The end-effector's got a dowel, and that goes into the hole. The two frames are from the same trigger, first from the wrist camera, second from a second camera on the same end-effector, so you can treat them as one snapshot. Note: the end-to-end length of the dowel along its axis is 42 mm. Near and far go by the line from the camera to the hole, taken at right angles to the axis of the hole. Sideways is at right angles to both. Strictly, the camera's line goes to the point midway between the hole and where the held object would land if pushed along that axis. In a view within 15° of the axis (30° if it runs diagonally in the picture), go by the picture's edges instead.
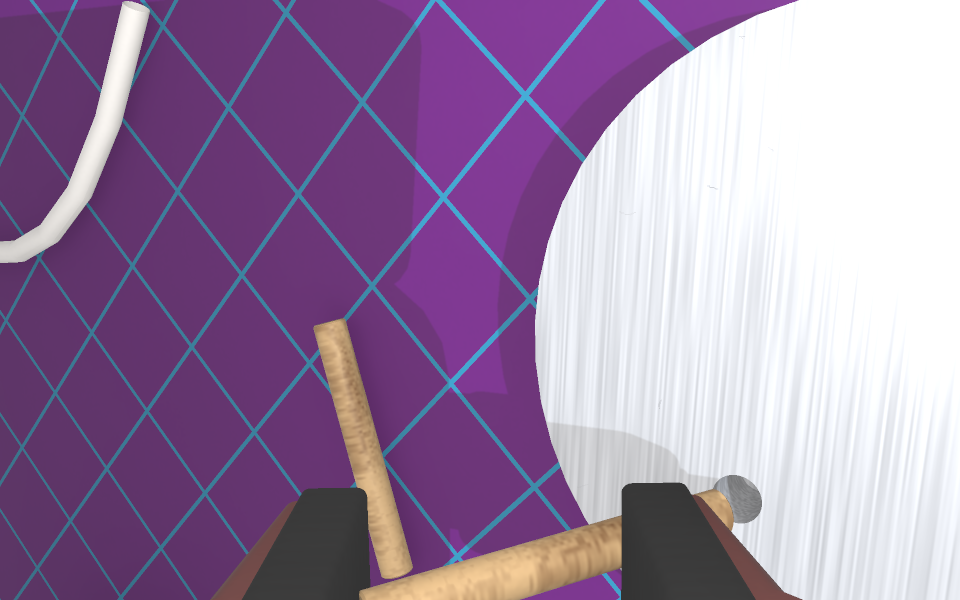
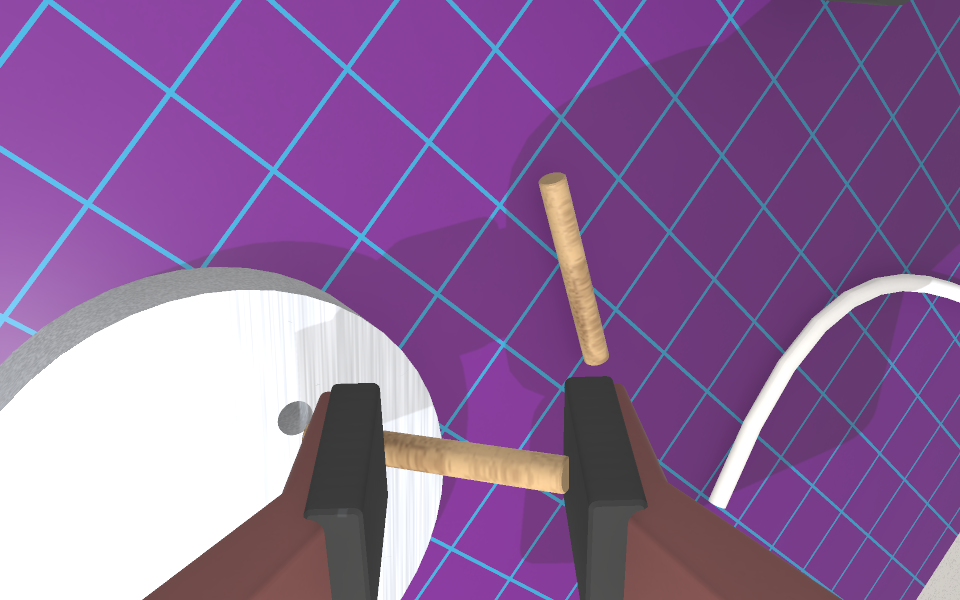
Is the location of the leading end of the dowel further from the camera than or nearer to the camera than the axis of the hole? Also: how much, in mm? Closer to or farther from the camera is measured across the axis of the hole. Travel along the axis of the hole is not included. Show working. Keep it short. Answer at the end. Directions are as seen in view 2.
View 2: tip at [310, 437], hole at [295, 418]
View 1: tip at [720, 511], hole at [736, 499]
Let g be the gap along the axis, d the offset away from view 2's camera, and s the offset to the right in view 2
s ≈ -0.3 mm
In view 2 it looks 3.8 mm out along the axis: 0.56 g + 0.83 d = 3.8
In view 1 it looks 2.3 mm out along the axis: 0.46 g - 0.35 d + 0.81 s = 2.3
Solving: g = 6.0 mm, d = 0.6 mm
Answer: further, 0.6 mm
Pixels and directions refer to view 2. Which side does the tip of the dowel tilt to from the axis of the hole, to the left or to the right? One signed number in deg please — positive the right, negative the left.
-31
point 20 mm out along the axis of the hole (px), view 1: [675, 567]
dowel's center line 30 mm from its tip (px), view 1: [479, 583]
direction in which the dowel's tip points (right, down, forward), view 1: [0.91, -0.16, 0.38]
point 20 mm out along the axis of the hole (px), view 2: [348, 473]
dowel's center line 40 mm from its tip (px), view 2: [550, 472]
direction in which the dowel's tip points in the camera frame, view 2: [-0.92, -0.07, 0.40]
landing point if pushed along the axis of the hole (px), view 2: [295, 421]
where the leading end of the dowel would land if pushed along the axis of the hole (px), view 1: [736, 493]
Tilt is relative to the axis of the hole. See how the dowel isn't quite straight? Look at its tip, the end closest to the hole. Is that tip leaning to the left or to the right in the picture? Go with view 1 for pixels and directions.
Right
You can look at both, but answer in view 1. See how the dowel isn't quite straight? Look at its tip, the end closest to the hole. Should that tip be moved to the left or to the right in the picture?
Left
